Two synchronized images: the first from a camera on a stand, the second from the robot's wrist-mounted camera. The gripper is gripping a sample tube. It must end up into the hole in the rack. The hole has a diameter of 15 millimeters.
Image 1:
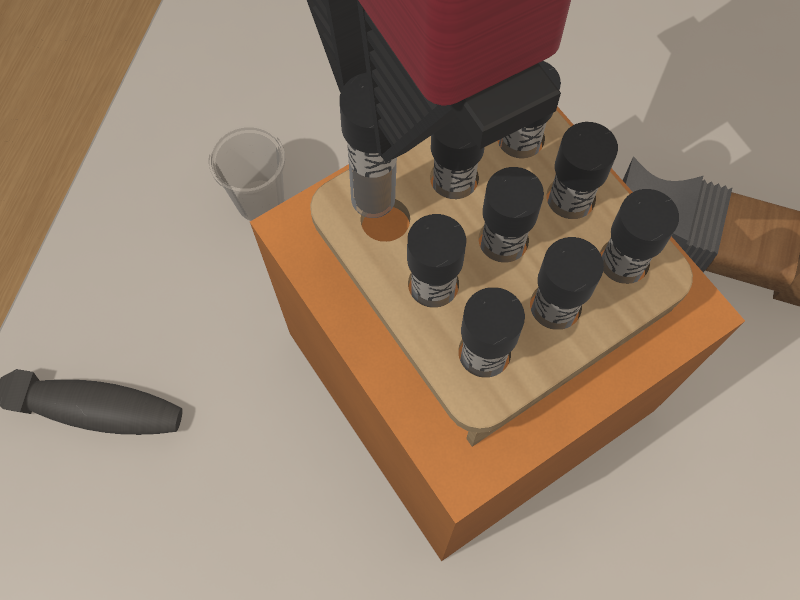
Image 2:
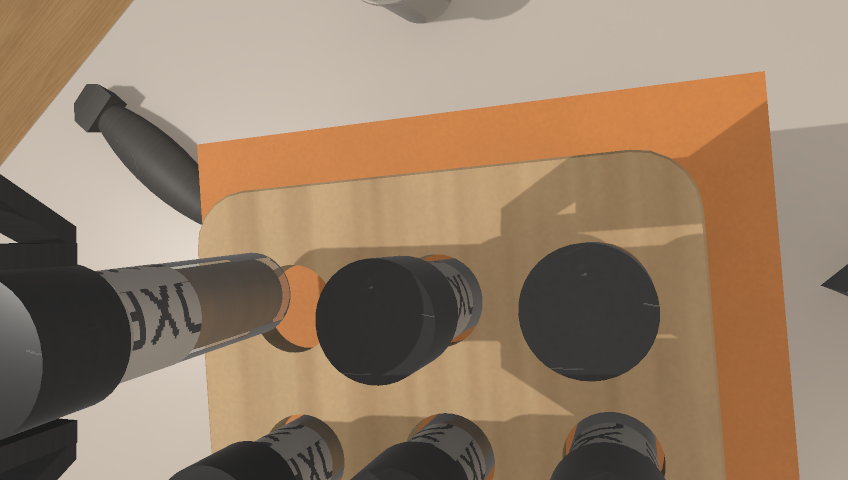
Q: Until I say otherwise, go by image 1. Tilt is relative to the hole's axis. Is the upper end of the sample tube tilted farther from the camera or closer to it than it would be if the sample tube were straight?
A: closer
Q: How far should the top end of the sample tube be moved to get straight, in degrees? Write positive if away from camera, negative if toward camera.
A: +2°
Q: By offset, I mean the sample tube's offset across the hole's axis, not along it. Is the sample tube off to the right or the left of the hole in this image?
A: The left
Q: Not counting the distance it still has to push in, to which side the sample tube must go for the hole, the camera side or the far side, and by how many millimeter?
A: To the camera side, 2.1 mm.
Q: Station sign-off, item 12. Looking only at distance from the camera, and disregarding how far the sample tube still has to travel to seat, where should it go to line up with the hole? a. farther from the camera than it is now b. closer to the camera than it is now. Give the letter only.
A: b
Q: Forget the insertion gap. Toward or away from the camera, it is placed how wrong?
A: Too far away from the camera
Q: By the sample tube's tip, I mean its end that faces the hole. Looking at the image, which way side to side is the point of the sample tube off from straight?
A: Left
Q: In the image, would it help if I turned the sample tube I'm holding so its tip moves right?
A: Yes
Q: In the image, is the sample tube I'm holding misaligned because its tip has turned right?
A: No
